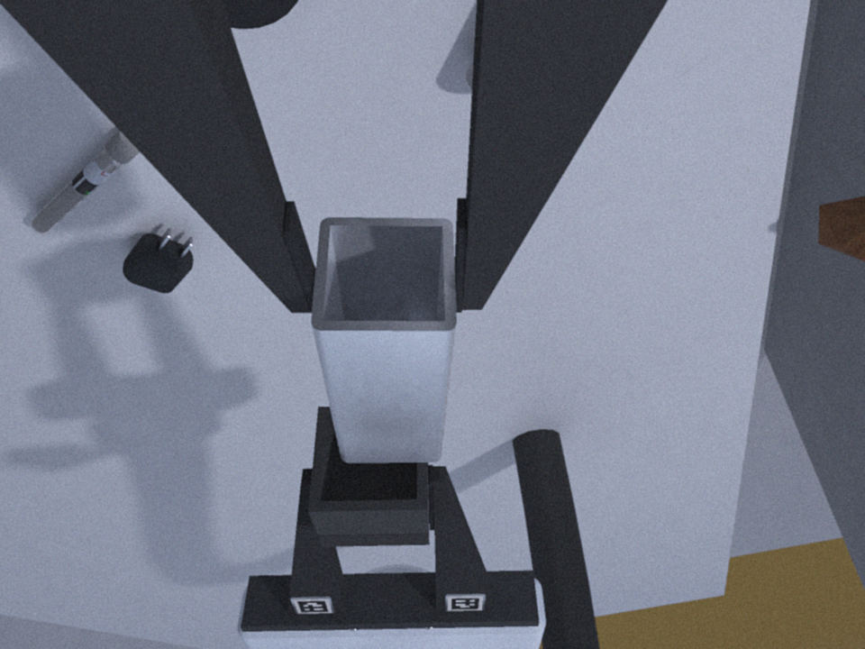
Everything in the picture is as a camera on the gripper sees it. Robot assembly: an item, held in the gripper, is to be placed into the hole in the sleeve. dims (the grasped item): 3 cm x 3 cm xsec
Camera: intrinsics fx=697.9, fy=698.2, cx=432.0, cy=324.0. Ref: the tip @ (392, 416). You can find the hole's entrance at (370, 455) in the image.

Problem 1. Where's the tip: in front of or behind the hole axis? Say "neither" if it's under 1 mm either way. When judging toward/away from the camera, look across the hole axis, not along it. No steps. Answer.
behind
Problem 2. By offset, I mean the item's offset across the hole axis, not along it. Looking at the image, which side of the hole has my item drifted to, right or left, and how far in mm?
Right, 9 mm
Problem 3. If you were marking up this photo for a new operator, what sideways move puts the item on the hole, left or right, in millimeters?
Left, 9 mm
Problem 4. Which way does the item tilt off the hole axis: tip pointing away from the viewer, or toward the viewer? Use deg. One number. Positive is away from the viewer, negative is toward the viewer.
+5
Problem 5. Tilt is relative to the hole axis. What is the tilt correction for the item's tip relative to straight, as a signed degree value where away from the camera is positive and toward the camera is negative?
-5°
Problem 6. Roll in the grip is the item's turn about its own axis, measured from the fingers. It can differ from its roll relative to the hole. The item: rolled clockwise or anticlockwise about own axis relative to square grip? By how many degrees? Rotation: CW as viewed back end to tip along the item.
0°
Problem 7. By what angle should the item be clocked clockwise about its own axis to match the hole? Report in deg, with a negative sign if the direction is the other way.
0
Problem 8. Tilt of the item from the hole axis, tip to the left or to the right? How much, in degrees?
2° left
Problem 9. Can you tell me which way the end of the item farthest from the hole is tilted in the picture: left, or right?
Right
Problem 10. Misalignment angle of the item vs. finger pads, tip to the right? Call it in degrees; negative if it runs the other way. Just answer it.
-2
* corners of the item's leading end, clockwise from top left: (345, 372), (439, 372), (441, 462), (340, 462)
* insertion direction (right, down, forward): [0.01, 0.59, 0.81]
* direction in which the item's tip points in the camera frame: [-0.03, 0.52, 0.85]
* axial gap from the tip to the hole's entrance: 20 mm
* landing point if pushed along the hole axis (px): (395, 445)
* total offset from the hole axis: 9 mm
